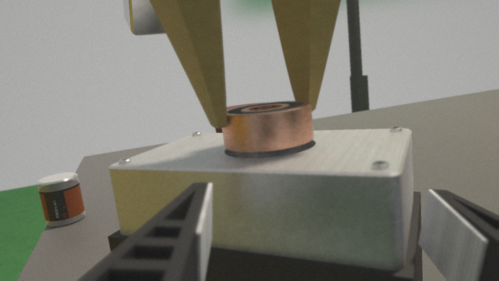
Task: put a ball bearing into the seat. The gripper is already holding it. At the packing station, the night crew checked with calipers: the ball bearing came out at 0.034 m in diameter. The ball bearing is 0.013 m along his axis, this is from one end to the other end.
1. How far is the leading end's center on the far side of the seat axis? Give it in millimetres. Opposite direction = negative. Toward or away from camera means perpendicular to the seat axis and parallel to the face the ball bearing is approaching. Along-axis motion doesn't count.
-0.3
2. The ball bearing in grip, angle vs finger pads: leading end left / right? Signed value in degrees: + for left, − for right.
0
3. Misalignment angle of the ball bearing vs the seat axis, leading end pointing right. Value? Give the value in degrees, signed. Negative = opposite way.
0
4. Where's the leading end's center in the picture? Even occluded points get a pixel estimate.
[268, 140]
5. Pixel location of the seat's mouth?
[269, 146]
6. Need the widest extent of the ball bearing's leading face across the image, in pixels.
89 px
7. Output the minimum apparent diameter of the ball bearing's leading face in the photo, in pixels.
18 px
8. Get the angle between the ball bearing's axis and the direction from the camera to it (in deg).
78 deg
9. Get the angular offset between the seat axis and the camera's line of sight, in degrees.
78 deg
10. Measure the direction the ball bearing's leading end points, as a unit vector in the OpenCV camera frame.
[0.12, 0.97, 0.19]
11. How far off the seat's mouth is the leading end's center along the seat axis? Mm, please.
2.3 mm
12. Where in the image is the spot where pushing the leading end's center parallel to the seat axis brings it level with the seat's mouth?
[269, 146]
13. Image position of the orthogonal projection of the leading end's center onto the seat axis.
[269, 140]
